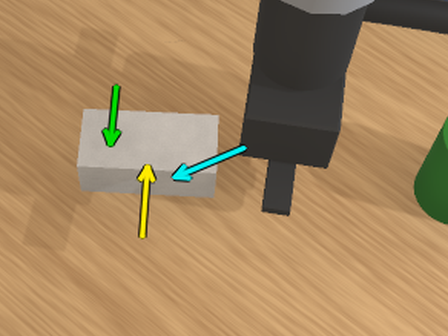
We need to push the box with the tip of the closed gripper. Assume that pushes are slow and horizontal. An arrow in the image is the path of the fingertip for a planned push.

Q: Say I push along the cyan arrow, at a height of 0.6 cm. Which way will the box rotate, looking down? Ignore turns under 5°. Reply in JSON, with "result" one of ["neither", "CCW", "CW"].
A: {"result": "CW"}
